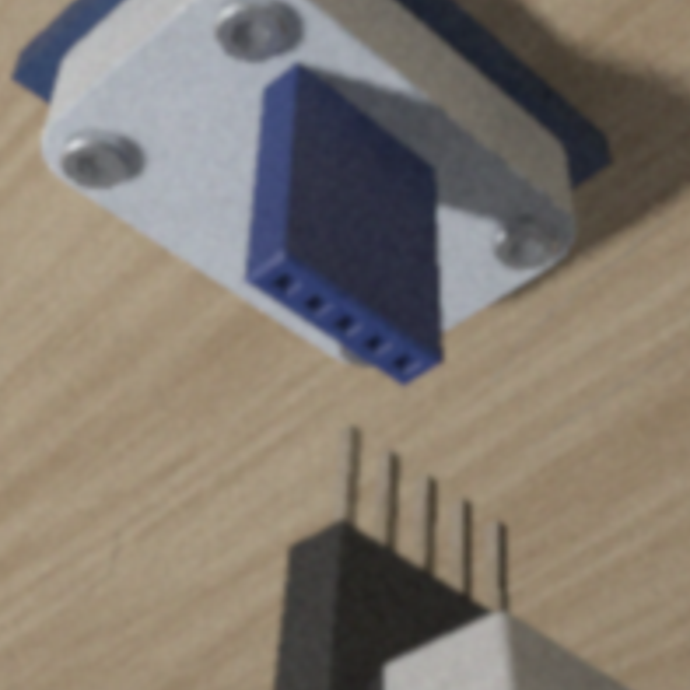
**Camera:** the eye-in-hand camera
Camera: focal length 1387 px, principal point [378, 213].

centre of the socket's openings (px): [347, 325]
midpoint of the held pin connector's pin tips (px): [426, 479]
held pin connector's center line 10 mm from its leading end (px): [422, 616]
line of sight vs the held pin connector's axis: 55°
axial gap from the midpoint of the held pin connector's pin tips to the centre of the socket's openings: 23.2 mm
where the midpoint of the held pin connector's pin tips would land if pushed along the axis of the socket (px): [419, 231]

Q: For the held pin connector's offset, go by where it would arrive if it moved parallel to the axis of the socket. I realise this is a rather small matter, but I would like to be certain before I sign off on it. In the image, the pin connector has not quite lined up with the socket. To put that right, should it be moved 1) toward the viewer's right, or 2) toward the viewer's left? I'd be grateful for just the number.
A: 2

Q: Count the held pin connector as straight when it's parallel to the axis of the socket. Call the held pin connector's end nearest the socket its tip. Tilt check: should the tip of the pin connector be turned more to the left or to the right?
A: left

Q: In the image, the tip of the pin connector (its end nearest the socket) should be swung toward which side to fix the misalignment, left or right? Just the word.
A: left

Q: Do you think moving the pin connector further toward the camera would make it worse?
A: Yes

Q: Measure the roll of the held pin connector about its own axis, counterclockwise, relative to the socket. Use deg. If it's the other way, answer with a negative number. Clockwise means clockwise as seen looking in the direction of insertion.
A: 0
